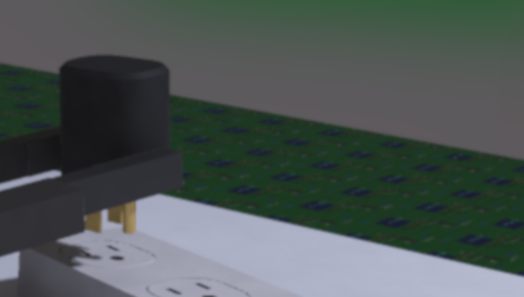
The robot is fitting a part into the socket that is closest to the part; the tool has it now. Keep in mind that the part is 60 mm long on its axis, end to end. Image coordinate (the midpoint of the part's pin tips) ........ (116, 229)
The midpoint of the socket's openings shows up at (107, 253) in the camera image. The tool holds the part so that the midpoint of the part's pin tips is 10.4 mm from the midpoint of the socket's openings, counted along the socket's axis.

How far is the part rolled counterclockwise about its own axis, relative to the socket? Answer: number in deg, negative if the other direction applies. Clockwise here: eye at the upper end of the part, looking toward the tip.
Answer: 16

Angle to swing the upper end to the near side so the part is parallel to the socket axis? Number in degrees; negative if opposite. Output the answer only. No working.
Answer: -2

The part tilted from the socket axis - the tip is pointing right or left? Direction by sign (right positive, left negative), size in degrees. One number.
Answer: 4

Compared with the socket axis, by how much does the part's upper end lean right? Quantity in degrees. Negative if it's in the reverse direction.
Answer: -4

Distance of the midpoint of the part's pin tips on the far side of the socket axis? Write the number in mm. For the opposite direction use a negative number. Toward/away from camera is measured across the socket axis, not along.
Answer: -4.5

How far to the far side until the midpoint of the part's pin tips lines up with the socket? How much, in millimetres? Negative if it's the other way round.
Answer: 4.5

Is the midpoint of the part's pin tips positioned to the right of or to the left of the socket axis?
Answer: Right

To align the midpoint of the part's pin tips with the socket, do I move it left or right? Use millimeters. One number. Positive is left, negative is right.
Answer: 2.6
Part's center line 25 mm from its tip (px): (115, 161)
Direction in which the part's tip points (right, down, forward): [0.00, 0.97, 0.24]
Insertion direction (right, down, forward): [-0.06, 0.98, 0.21]
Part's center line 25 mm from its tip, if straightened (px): (120, 161)
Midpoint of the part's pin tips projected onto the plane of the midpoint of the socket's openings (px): (114, 257)
